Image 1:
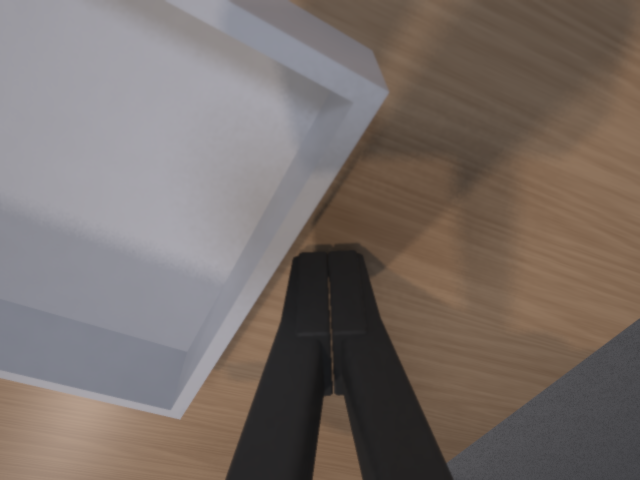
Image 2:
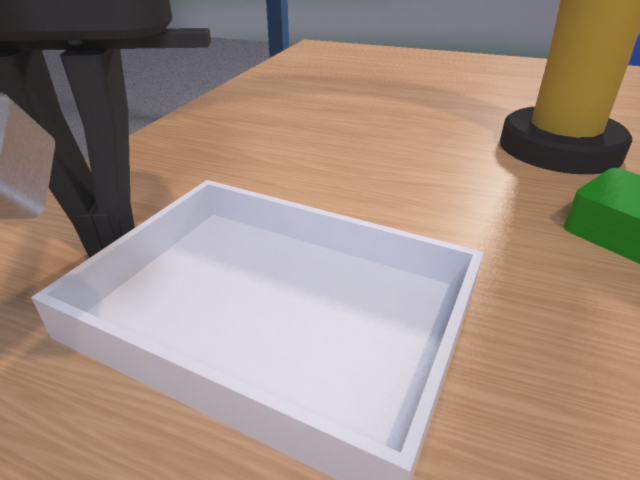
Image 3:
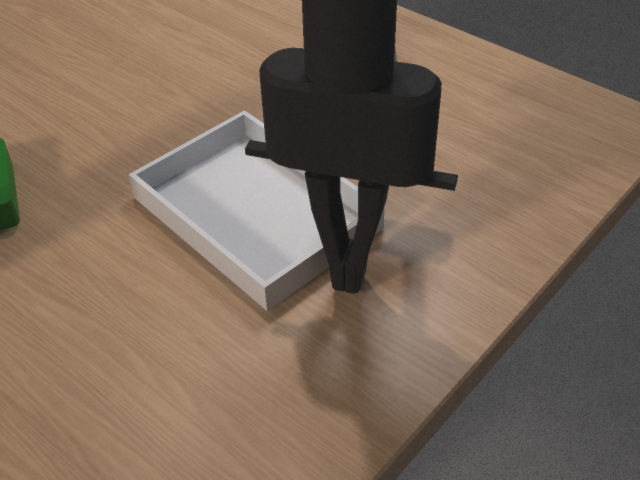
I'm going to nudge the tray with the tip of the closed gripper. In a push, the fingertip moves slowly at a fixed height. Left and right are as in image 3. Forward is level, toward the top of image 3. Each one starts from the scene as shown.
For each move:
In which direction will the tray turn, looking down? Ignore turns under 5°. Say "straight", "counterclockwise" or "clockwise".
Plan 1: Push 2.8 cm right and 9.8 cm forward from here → counterclockwise
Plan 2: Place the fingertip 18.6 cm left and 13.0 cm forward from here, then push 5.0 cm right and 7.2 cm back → counterclockwise
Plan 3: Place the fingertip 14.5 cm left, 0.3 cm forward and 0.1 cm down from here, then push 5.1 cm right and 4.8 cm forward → straight
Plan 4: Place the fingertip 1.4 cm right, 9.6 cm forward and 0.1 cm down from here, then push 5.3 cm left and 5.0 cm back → clockwise
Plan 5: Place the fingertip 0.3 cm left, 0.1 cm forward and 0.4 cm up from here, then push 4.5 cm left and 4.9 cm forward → straight
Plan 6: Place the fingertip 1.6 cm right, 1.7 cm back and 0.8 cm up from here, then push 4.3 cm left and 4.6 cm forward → straight
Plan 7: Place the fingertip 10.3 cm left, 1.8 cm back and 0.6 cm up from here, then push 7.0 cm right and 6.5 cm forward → counterclockwise
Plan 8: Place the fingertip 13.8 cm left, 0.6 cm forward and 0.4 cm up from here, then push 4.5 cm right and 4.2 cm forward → straight
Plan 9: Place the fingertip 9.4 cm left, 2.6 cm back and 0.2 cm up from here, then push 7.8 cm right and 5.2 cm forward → counterclockwise
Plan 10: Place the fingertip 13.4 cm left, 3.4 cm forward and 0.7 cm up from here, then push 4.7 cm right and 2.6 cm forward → straight
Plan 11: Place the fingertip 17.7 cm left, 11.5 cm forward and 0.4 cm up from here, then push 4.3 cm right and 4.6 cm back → counterclockwise
